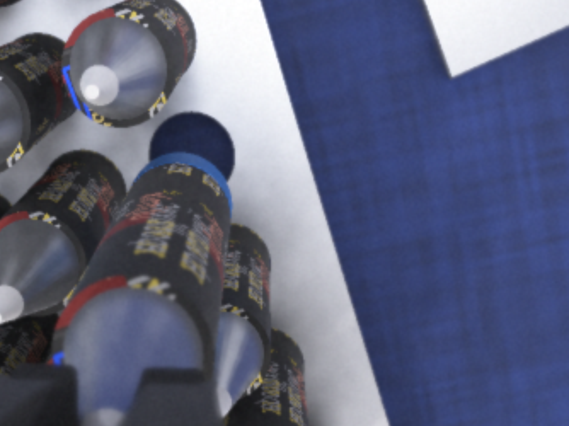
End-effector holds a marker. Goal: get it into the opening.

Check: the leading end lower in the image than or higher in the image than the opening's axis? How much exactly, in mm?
Higher, 0.2 mm

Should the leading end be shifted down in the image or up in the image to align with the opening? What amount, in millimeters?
Down, 0.2 mm

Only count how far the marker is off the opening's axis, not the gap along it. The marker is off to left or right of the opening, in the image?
Right

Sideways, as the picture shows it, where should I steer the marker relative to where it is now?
Further left

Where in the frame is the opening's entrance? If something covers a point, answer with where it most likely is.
(191, 156)

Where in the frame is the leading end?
(180, 204)

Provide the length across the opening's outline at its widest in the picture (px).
89 px

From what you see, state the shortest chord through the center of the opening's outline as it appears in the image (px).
86 px

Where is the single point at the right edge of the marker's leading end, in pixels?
(226, 204)

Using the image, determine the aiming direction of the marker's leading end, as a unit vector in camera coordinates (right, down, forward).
[0.03, -0.41, 0.91]

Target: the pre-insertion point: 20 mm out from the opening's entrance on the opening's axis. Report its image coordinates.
(186, 171)

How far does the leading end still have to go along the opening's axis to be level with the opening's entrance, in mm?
Unclear when looking along the axis: about 46 to 75 mm. A look from the side would help.

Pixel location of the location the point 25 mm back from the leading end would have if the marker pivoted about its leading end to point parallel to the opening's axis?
(171, 234)

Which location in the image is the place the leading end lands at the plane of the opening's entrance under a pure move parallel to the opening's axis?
(196, 155)
